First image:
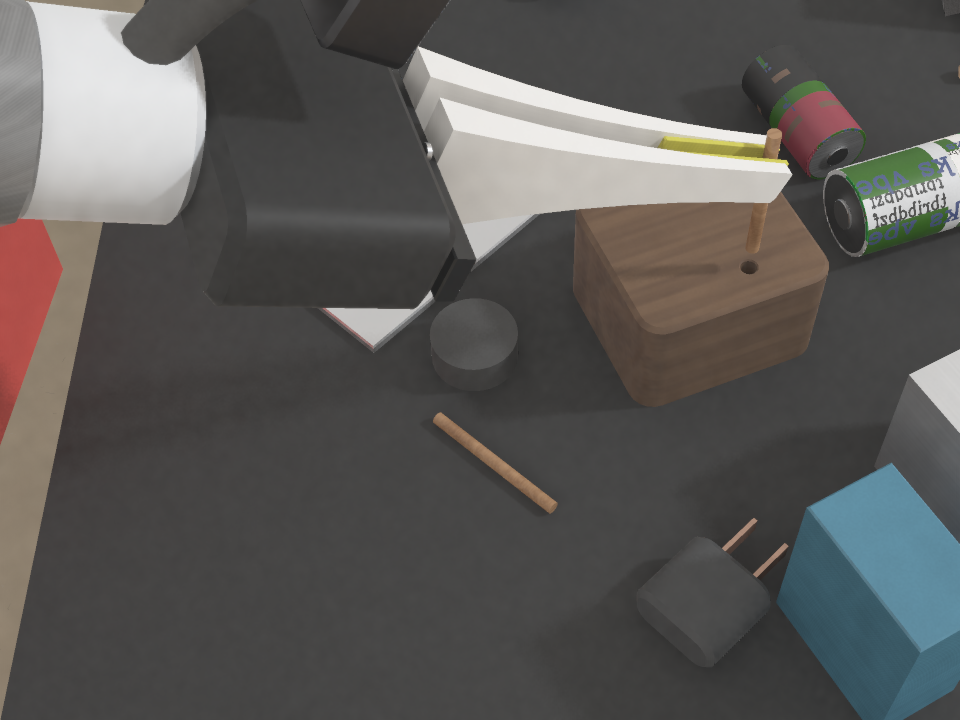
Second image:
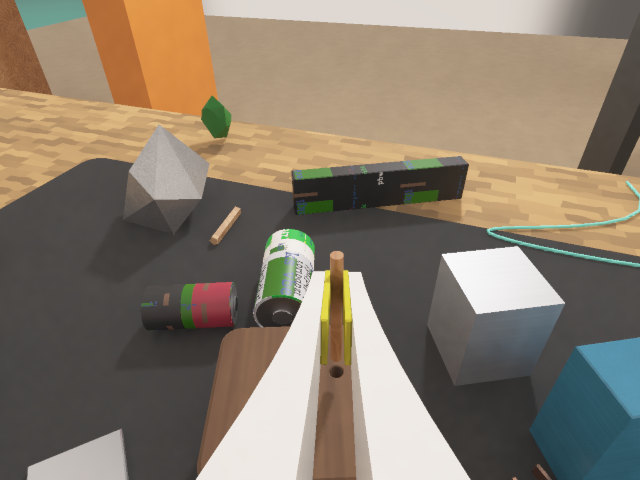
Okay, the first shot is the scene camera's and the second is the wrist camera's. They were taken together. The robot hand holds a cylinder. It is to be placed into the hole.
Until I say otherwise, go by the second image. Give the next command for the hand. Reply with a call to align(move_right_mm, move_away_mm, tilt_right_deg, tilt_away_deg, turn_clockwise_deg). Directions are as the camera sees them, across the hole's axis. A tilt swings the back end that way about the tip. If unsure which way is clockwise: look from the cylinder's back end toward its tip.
align(0.2, 0.0, 0, 0, 0)
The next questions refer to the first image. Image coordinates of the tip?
(752, 248)
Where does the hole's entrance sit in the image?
(748, 266)
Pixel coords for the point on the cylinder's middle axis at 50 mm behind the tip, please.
(773, 140)
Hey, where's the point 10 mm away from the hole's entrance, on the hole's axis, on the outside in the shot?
(752, 247)
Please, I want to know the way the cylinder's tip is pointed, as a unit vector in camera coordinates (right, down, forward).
[0.03, 0.57, 0.82]
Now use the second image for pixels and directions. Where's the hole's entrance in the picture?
(336, 371)
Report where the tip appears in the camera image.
(336, 357)
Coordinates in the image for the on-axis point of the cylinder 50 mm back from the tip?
(336, 262)
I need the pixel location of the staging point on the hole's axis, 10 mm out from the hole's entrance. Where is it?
(336, 356)
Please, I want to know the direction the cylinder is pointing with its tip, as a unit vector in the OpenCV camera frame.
[0.02, 0.79, 0.61]
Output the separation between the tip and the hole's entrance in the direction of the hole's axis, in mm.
9.4 mm
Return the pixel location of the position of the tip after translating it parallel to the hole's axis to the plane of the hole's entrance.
(335, 371)
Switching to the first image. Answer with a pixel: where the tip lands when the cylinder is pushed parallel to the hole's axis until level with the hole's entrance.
(748, 266)
